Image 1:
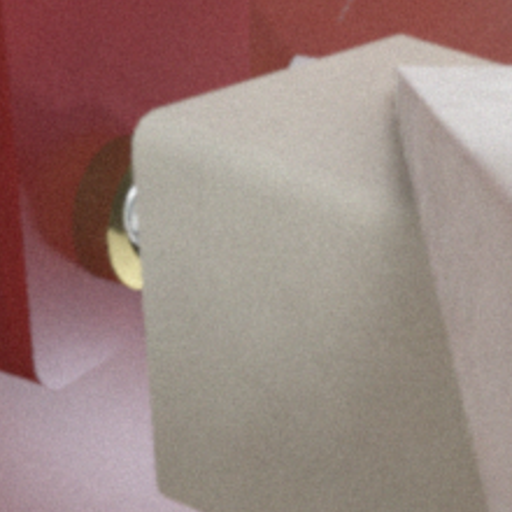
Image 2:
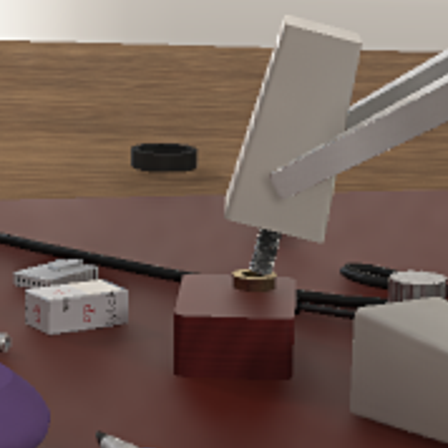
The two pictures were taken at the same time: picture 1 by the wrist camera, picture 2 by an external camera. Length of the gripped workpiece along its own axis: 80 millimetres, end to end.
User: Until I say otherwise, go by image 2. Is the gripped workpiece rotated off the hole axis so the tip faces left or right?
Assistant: Left

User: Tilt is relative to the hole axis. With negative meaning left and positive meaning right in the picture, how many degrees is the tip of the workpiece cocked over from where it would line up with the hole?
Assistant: -12°

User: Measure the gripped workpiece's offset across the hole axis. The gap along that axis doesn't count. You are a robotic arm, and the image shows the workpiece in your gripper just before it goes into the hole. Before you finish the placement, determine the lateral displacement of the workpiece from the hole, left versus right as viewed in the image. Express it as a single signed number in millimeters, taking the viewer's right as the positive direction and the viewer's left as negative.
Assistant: +2 mm

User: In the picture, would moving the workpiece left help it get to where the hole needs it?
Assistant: Yes

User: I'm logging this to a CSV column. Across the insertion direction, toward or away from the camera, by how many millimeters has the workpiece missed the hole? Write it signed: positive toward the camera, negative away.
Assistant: 2

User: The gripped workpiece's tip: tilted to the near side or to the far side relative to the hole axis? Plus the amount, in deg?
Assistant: Far side, 1°
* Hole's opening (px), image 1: [155, 216]
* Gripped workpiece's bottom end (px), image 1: [153, 207]
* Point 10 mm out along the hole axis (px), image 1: [242, 236]
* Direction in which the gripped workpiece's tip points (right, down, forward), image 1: [-0.74, -0.25, 0.62]
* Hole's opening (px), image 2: [254, 274]
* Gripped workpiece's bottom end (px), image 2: [260, 271]
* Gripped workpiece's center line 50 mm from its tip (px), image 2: [298, 123]
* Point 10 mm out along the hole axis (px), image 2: [255, 244]
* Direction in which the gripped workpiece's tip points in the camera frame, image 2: [-0.24, 0.89, 0.38]
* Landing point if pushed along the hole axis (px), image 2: [260, 275]
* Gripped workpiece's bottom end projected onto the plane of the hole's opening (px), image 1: [142, 204]

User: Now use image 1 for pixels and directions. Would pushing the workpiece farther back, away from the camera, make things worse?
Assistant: No

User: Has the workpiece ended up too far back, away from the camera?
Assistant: No
